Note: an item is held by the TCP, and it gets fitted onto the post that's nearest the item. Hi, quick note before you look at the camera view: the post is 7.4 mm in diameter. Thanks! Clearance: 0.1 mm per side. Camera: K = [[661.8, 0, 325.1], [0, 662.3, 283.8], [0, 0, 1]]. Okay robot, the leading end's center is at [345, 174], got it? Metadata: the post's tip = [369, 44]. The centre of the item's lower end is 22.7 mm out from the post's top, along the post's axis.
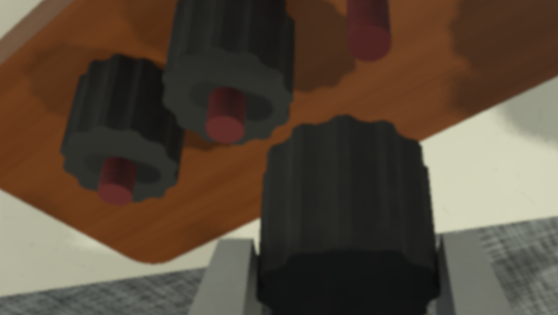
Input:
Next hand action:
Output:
Move the item 4.7 mm to the right and 6.0 mm nearer to the camera. Then slide it straight on.
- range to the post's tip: 11.9 cm
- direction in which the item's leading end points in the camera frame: [0.00, -0.86, 0.51]
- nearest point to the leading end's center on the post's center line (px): [374, 146]
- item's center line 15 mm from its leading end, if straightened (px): [347, 253]
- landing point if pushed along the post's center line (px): [343, 73]
